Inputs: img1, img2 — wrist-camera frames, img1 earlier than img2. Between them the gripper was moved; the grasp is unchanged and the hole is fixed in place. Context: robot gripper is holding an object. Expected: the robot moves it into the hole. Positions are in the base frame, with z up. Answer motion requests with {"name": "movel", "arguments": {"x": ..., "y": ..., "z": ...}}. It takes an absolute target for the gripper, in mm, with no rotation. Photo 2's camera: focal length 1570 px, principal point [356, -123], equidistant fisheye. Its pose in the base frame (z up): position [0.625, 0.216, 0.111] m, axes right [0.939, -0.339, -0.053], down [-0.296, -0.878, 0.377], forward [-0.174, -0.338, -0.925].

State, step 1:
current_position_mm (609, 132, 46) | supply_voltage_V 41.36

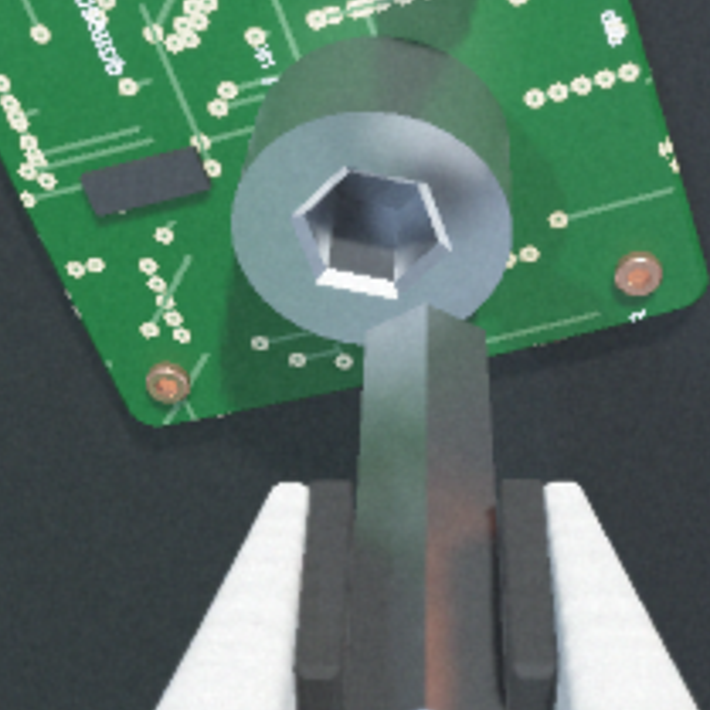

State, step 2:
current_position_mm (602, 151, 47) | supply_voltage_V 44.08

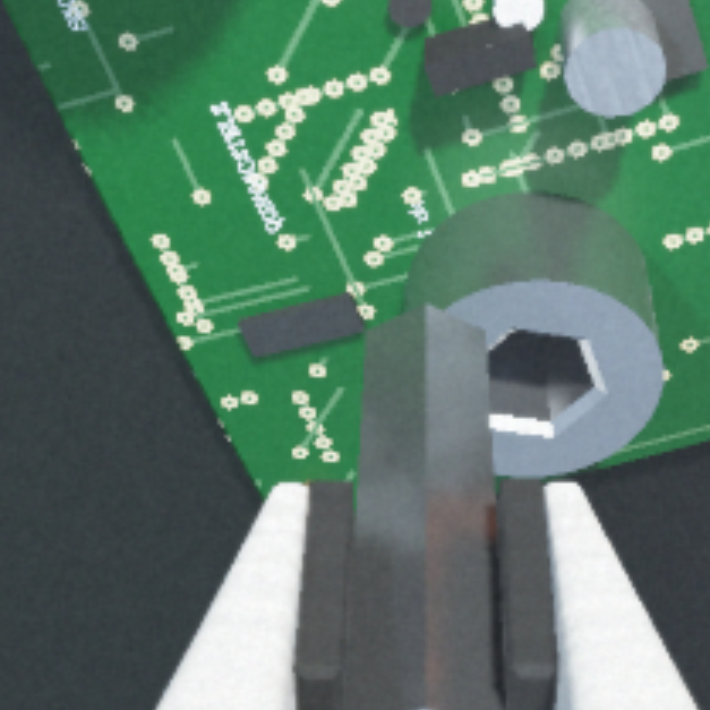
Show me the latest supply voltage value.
44.08 V

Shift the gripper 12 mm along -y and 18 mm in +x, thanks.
{"name": "movel", "arguments": {"x": 620, "y": 139, "z": 47}}
